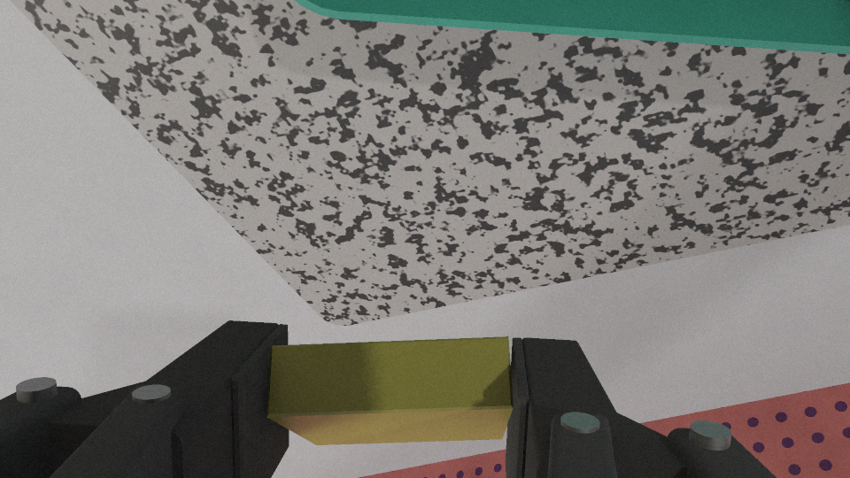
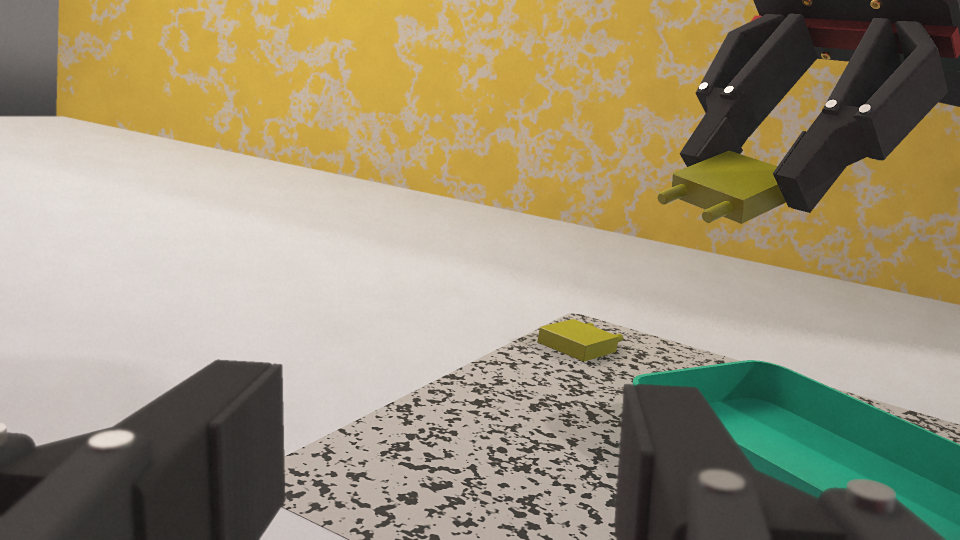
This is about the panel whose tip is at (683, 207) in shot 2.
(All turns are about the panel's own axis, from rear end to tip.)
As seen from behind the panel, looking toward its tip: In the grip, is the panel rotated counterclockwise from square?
Yes
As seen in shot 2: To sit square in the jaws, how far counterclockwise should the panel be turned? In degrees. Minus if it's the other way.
6
